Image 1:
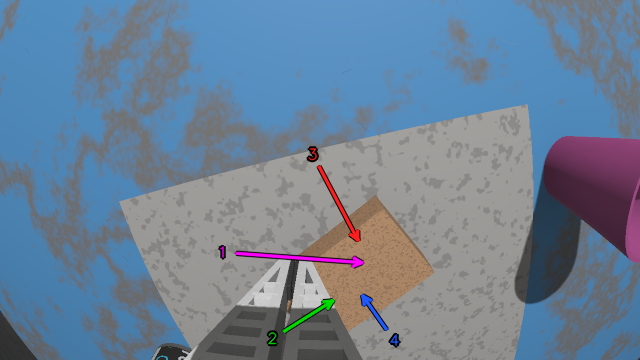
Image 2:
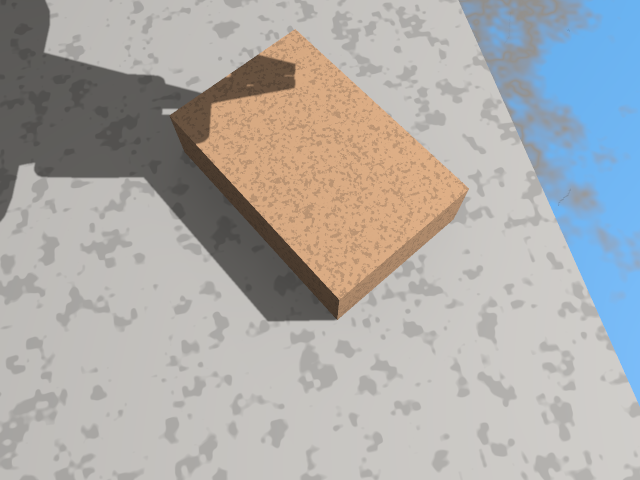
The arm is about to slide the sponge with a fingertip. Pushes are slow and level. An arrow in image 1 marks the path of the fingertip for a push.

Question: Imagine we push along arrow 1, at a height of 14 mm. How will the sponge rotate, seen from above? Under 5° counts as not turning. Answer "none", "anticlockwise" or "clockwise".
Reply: clockwise
